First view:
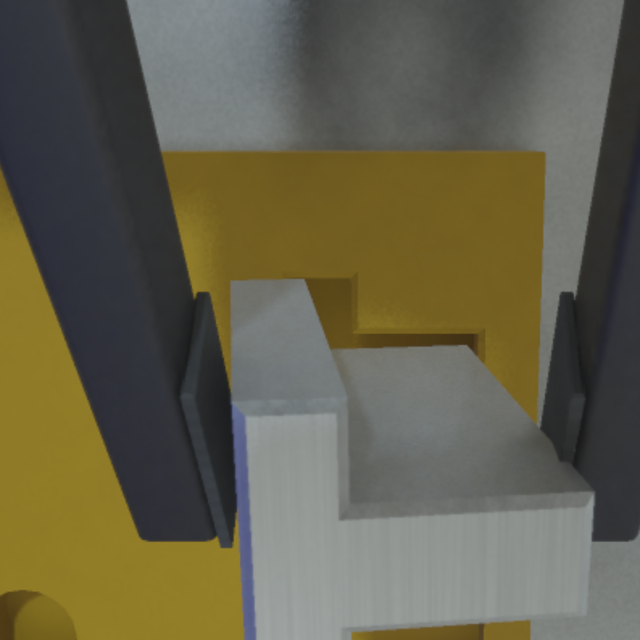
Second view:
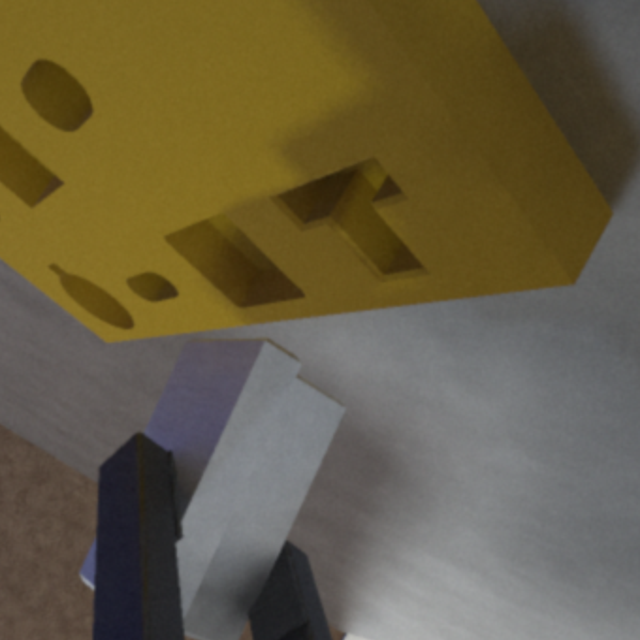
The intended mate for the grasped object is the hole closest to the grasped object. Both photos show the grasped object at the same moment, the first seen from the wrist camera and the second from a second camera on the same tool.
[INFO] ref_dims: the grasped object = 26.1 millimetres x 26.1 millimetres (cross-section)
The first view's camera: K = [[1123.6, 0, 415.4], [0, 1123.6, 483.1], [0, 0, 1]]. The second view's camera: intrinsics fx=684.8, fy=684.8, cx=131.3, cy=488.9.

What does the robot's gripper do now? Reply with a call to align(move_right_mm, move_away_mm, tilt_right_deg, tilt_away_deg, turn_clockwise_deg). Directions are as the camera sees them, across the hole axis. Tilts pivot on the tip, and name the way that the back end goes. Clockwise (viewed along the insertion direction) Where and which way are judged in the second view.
align(-0.1, 5.6, -6, -7, 0)
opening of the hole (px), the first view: (385, 372)
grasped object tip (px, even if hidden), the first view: (352, 391)
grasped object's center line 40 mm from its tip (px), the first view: (402, 521)
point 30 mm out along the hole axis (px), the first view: (378, 423)
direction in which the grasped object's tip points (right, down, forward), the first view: [-0.15, -0.34, 0.93]
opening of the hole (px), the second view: (361, 230)
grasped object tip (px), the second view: (279, 370)
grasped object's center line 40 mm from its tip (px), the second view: (185, 573)
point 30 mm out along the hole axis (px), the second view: (284, 359)
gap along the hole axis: 34.5 mm
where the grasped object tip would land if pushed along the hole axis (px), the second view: (372, 215)
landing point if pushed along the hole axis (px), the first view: (365, 339)
